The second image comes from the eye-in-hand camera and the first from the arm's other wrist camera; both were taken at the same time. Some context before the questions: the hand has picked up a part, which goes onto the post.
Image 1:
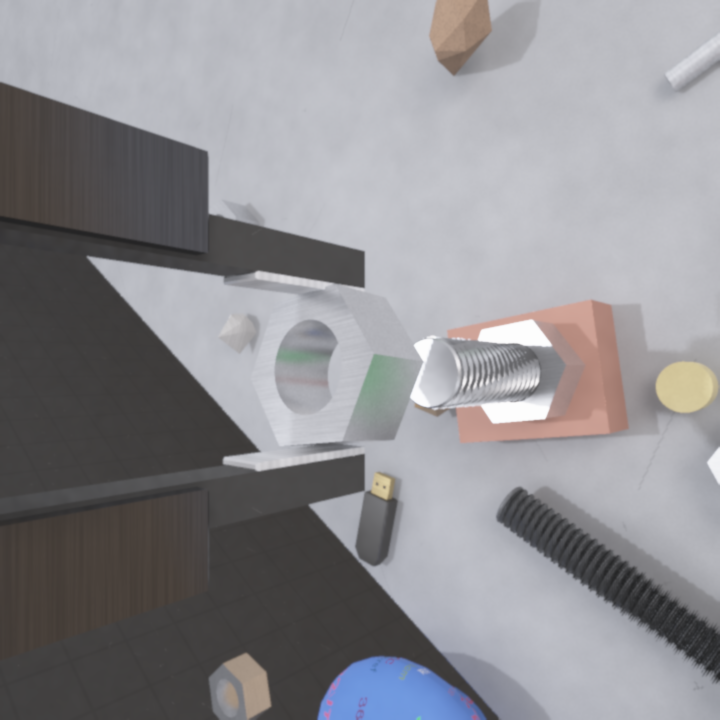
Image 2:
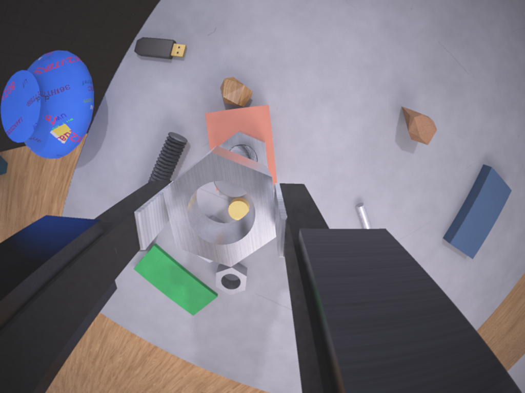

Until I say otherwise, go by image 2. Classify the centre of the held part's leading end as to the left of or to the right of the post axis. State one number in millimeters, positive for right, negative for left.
0.0
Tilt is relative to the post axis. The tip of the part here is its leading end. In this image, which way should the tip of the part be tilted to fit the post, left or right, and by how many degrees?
Right, 4.4 degrees
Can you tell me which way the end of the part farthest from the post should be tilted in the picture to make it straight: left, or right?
Left
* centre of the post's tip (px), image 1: [428, 373]
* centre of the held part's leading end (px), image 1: [359, 373]
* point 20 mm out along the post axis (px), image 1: [391, 373]
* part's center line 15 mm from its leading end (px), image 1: [321, 368]
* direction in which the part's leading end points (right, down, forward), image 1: [0.65, 0.08, 0.76]
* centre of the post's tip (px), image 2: [233, 177]
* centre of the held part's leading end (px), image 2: [224, 197]
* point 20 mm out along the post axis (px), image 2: [228, 187]
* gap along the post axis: 34.6 mm
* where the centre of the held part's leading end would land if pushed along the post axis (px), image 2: [233, 178]
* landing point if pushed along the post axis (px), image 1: [429, 372]
